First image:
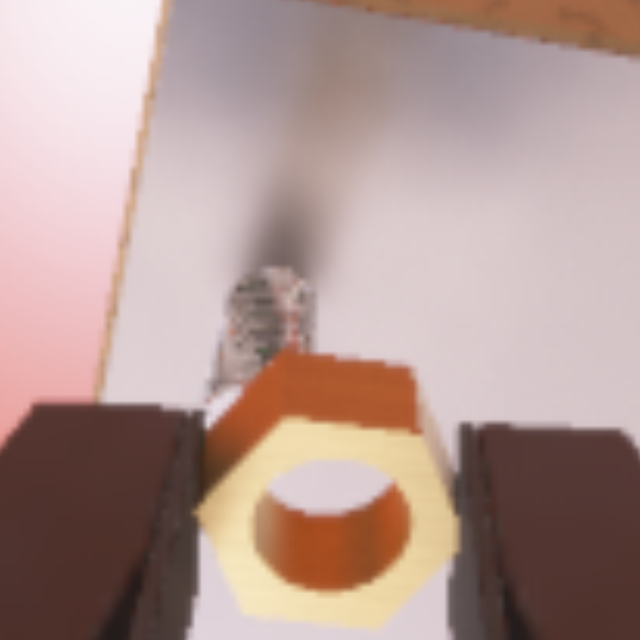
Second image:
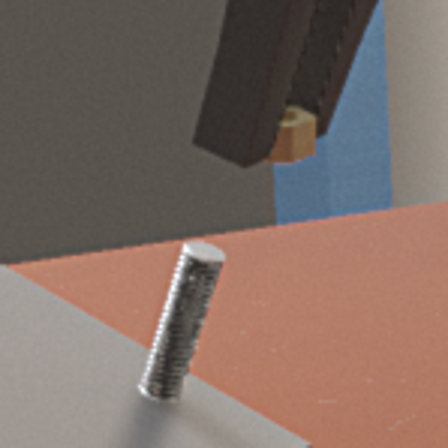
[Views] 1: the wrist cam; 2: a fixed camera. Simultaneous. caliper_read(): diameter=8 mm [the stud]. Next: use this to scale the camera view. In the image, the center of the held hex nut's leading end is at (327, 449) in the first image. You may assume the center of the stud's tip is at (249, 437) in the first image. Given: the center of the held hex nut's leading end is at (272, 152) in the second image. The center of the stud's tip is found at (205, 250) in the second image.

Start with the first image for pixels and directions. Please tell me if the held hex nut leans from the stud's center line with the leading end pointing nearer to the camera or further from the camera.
nearer
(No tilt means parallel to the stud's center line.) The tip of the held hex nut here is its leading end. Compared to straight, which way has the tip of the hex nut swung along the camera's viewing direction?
Toward the camera
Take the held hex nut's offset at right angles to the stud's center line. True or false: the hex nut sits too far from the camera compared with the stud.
False
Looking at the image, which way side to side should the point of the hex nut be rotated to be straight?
Right
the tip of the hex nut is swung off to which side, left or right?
left
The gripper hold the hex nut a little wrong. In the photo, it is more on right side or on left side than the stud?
Right side
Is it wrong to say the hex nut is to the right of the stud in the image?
No
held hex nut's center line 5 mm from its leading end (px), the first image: (330, 505)
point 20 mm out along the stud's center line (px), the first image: (228, 557)
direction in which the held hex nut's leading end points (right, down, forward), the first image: [-0.06, -0.34, 0.94]
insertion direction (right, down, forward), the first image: [-0.01, -0.09, 1.00]
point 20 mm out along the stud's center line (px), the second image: (237, 151)
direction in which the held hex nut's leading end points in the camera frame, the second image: [-0.05, 0.96, 0.26]
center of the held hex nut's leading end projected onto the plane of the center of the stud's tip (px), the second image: (232, 277)
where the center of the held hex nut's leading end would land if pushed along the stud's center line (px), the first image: (335, 319)
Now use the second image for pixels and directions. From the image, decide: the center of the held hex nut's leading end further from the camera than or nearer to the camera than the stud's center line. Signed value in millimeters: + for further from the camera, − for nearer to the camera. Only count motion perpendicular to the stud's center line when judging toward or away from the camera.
-8.3
